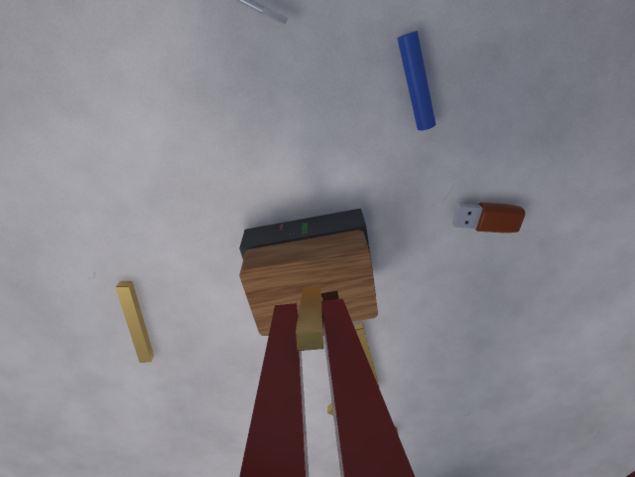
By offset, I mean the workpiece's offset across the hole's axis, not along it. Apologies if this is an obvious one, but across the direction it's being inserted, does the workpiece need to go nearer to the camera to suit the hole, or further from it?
further
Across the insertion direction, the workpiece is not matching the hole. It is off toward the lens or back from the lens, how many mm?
Toward the lens, 14.5 mm.
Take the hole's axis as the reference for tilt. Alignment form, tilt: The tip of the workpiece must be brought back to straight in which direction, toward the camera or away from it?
The tip must be brought back 25° toward the camera.
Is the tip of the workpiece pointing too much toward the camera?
No
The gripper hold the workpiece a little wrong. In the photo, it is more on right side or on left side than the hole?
Left side
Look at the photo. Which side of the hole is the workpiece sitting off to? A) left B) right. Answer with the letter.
A
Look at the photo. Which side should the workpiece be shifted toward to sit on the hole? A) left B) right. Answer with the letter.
B
